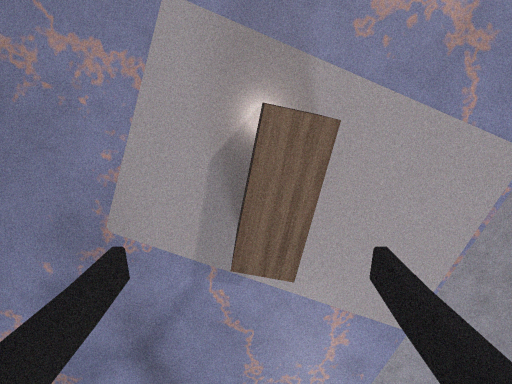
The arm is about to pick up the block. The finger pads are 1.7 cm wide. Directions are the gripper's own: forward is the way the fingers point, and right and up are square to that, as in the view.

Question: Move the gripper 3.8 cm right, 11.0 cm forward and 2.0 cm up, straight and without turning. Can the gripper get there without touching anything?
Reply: Yes

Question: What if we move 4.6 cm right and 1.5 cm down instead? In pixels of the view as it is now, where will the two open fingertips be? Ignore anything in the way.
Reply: (237, 294) and (472, 293)

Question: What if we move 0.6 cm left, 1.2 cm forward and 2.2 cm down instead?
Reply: (132, 289) and (343, 289)

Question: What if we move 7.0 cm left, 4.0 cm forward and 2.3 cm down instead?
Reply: (43, 261) and (220, 261)

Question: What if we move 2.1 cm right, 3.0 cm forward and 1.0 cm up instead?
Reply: (190, 215) and (392, 215)
